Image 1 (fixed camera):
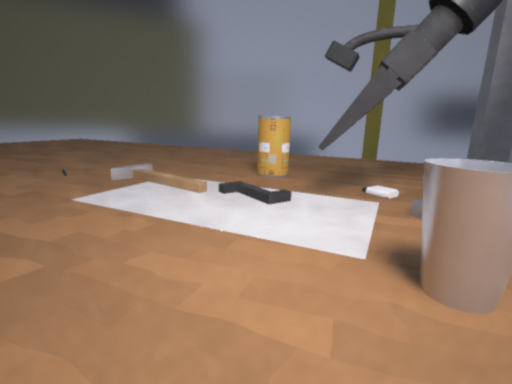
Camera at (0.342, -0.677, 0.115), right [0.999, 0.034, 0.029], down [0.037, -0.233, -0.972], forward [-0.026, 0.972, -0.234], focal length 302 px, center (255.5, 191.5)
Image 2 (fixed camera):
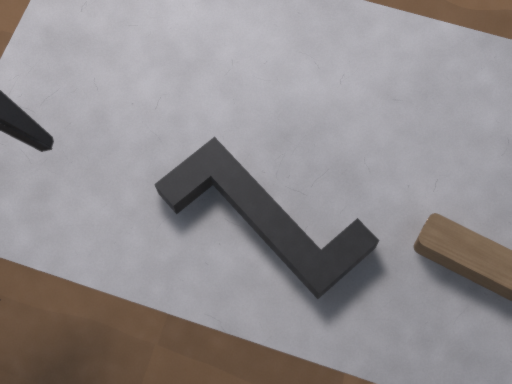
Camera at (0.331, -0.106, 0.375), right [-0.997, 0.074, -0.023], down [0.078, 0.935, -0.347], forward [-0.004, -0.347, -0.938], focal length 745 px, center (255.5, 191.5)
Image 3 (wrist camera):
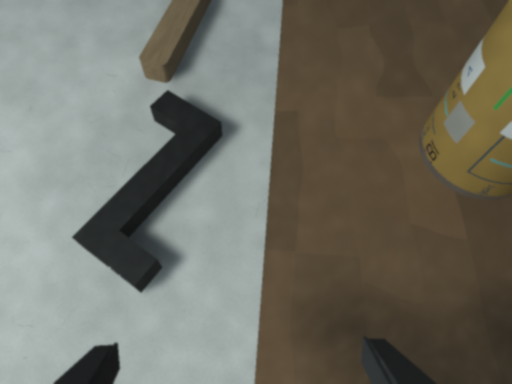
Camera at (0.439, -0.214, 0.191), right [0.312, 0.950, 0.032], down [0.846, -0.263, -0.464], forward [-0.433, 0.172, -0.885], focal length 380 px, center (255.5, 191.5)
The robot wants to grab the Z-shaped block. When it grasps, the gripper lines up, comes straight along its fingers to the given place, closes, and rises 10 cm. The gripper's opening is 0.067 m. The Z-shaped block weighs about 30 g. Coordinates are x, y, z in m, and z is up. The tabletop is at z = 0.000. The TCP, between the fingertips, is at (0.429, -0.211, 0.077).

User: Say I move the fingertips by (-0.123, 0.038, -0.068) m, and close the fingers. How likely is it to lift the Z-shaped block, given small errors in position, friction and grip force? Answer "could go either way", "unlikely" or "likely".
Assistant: unlikely
